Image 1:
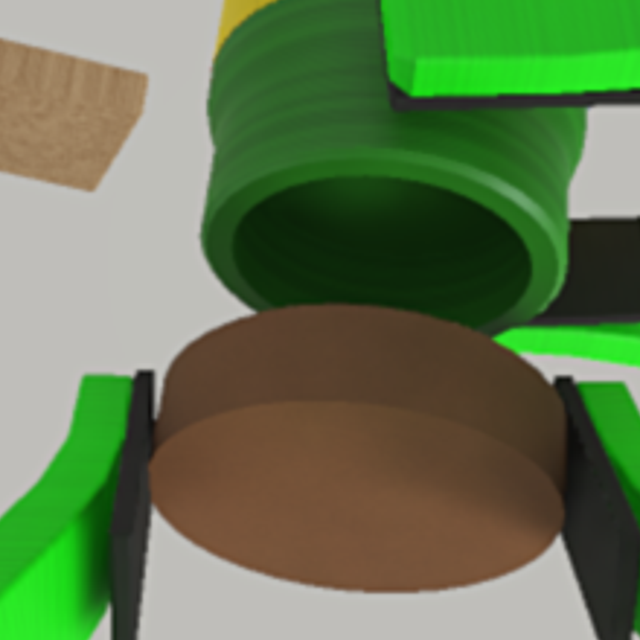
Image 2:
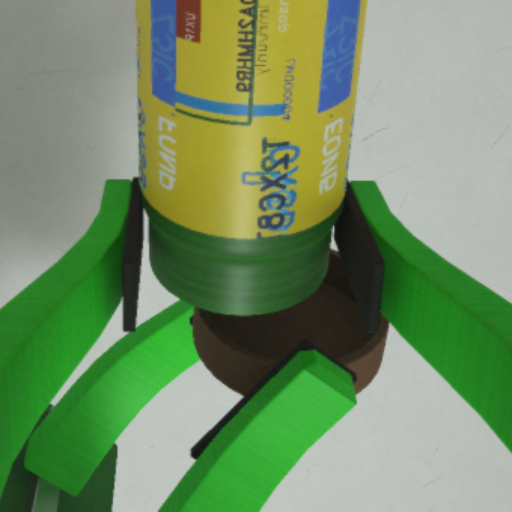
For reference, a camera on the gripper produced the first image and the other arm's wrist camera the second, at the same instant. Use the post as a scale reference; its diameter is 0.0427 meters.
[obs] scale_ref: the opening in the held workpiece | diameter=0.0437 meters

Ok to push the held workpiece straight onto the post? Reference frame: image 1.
Not yet. Move the held workpiece 0.014 m to the near side. Then slide it straight on.

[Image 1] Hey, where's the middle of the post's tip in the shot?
(381, 263)

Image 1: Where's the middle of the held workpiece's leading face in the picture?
(363, 414)

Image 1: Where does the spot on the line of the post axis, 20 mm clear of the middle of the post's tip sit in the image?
(365, 416)

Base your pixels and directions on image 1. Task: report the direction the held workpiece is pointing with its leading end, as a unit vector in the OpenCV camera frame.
[0.09, -0.82, 0.57]

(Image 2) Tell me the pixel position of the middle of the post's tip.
(238, 256)

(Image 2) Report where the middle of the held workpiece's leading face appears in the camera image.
(292, 297)

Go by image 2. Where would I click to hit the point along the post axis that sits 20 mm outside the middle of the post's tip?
(235, 320)

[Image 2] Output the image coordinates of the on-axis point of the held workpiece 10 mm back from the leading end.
(288, 328)

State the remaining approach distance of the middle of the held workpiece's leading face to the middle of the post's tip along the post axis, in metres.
0.013 m

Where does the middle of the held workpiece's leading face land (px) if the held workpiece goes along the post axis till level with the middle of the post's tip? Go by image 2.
(295, 256)

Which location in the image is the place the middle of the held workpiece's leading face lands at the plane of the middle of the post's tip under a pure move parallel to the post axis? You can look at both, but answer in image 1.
(372, 323)
